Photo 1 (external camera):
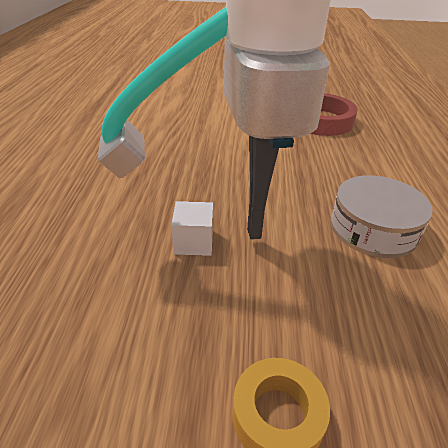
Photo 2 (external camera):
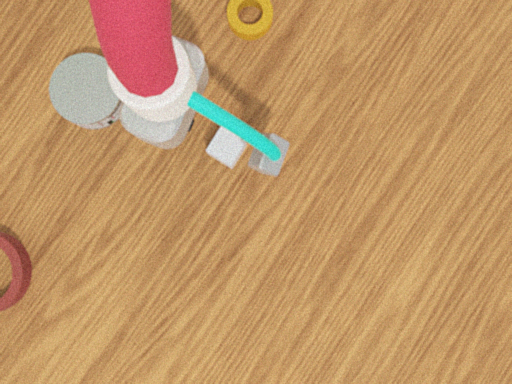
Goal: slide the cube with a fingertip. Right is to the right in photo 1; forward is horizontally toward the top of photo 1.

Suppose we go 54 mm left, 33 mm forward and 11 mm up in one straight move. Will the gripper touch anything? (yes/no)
yes
